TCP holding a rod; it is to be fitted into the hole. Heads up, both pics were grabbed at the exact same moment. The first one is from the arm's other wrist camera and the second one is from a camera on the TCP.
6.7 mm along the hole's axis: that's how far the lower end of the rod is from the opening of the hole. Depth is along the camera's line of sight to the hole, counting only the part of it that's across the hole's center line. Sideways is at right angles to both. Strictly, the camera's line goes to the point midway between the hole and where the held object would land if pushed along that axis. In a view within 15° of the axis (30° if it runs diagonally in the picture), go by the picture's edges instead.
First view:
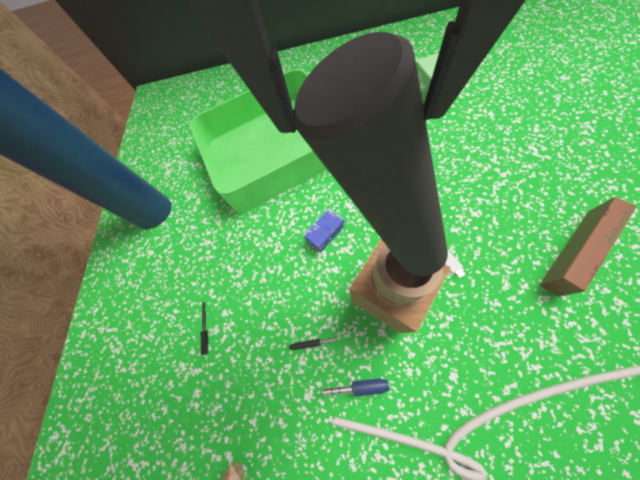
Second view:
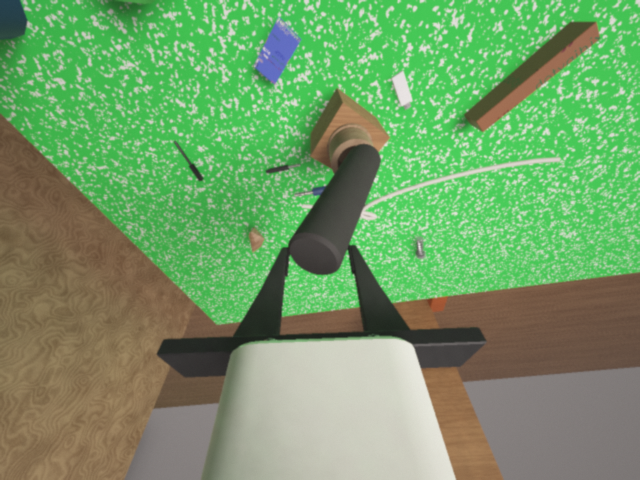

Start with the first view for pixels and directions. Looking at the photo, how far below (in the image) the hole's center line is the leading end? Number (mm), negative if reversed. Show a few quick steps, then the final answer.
Leading end at (422, 254), hole at (409, 264)
Gap along the axis ≈ 6.7 mm
Pushed straight in, it lands at (419, 257)
Its miss has a component of 7.1 px toward the top of the picture
Scale that way ≈ 1.39 px/mm
Offset = 7.1 / 1.39 = 5.1 mm
Answer: -5.1
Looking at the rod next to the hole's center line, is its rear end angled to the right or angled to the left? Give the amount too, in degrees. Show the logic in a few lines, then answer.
Leading end at (422, 254)
50 mm back along its center line: (408, 223)
If it were straight, that would be at (450, 219)
The difference has a component of 39.4 px to the left
At about 2.15 px/mm, that's 39.4 / 2.15 = 18.3 mm
Its rear end leans asin(18.3 / 50) = 21° that way, so its leading end points to the right
Answer: left, 21°
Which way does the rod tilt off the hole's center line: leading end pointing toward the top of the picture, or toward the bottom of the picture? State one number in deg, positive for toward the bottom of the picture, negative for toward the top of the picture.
1
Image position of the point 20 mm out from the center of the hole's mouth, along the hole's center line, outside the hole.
(416, 255)
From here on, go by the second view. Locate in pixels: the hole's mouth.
(354, 162)
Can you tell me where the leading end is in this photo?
(364, 160)
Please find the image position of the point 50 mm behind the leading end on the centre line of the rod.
(350, 185)
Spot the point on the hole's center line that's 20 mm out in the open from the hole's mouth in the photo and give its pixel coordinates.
(357, 172)
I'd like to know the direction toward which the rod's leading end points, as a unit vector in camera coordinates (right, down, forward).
[0.34, -0.64, 0.69]
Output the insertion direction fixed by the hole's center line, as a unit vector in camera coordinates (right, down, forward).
[-0.03, -0.68, 0.73]
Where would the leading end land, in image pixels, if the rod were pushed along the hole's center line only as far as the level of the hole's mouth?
(362, 156)
